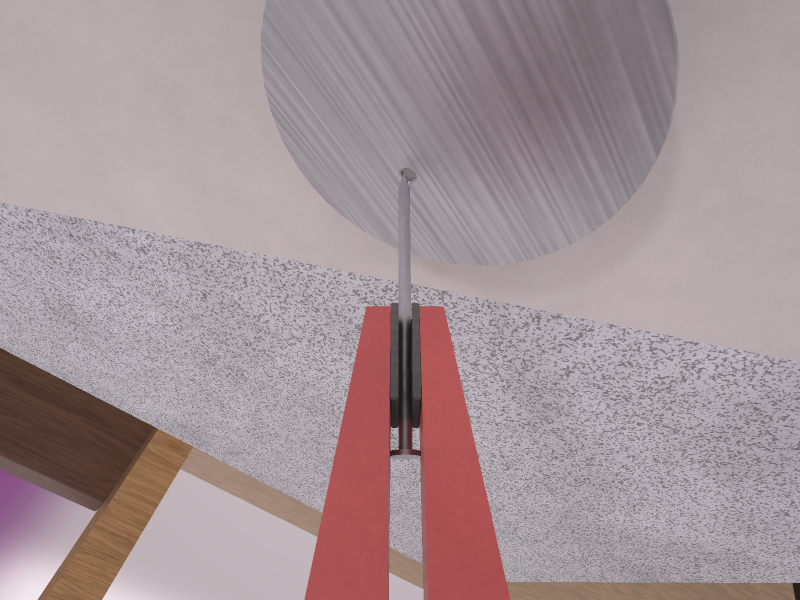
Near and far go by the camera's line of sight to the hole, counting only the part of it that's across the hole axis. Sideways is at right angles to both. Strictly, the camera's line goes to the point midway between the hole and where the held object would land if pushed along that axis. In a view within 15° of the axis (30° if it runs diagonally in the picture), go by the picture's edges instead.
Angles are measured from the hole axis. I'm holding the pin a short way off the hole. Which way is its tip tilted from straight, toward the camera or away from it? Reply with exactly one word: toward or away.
toward

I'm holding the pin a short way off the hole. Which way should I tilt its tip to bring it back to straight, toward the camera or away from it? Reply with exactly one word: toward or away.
away

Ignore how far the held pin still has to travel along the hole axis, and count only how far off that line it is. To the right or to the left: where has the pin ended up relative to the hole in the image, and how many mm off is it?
To the left, 1 mm

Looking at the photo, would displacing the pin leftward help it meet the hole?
No

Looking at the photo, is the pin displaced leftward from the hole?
Yes

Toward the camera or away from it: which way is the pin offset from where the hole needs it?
Toward

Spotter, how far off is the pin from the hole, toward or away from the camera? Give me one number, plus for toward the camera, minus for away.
+1 mm

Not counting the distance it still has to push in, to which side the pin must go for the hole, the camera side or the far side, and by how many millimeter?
To the far side, 1 mm.

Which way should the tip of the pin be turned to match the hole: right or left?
Right

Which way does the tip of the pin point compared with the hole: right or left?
Left
